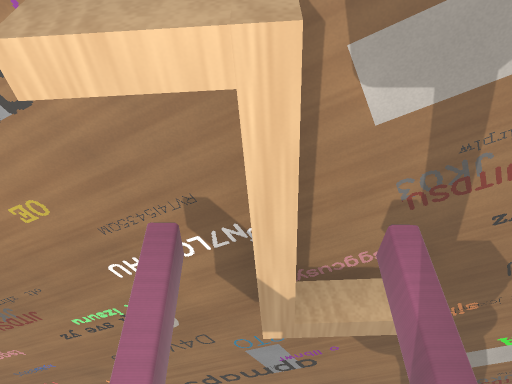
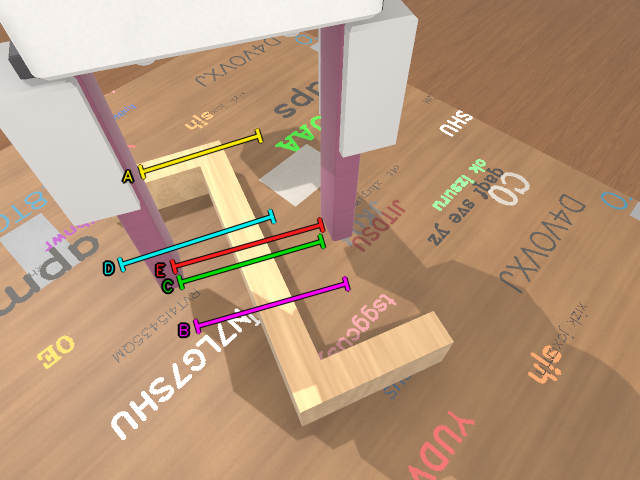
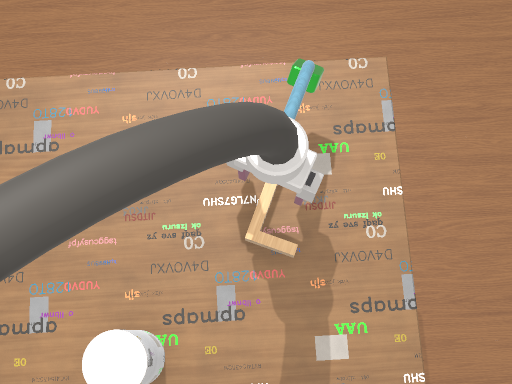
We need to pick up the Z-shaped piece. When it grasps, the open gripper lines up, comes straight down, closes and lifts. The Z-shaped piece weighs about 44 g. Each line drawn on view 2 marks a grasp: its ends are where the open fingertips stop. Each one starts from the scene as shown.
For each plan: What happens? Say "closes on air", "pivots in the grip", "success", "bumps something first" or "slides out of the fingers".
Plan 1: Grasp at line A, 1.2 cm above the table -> bumps something first
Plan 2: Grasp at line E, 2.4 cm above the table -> closes on air
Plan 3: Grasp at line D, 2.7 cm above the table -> closes on air
